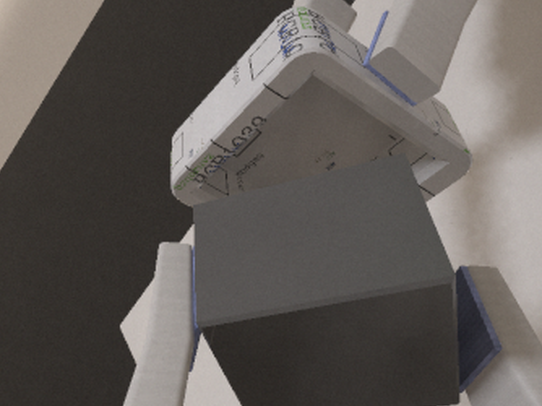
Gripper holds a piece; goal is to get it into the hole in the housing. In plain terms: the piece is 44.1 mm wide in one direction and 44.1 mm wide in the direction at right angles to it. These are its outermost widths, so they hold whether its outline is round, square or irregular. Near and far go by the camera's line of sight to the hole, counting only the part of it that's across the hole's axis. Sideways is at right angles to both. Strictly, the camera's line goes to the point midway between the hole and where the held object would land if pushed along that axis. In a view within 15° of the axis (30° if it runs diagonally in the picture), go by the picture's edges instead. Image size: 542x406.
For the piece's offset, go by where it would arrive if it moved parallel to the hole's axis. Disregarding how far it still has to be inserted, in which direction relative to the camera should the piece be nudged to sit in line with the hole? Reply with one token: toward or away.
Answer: away
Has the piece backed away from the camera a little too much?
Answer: No
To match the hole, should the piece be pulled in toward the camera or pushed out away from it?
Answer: Pushed out
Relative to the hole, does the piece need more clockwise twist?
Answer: No.
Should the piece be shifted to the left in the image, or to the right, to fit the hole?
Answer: It should be shifted to the right.
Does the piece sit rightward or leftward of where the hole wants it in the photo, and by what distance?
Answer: Leftward, 4.1 mm
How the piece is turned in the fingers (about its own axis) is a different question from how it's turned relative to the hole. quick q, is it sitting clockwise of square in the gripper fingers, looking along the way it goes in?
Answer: no
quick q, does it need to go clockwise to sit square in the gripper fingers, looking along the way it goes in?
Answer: yes
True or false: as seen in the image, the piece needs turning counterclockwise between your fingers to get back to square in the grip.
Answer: False
